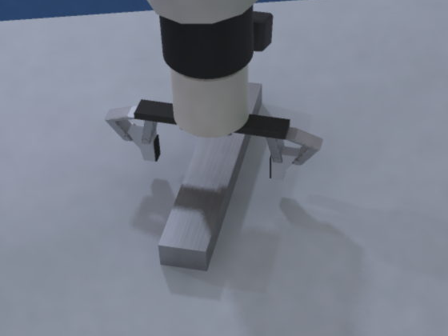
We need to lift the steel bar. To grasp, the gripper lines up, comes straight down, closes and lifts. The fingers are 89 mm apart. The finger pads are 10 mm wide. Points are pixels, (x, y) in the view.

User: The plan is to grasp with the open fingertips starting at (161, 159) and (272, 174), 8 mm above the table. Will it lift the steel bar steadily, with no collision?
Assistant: Yes.
